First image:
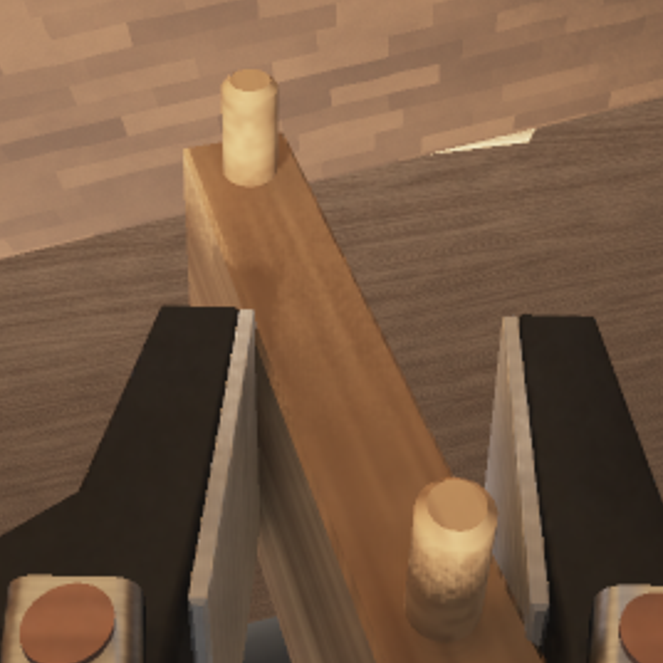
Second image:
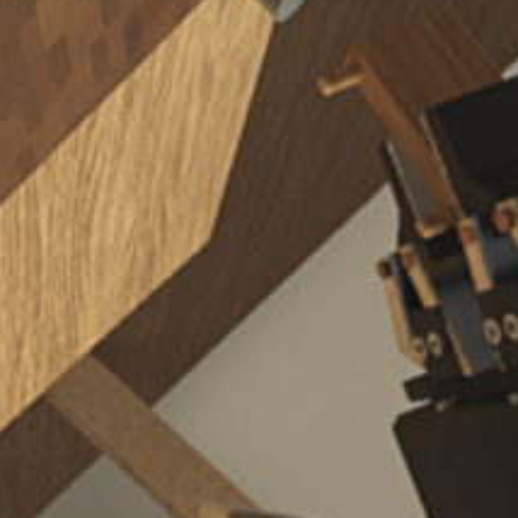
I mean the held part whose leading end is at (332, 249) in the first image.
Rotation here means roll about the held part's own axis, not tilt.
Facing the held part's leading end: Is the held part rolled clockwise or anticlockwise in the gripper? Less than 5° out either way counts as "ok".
Anticlockwise
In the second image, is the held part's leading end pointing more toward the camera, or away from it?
Toward
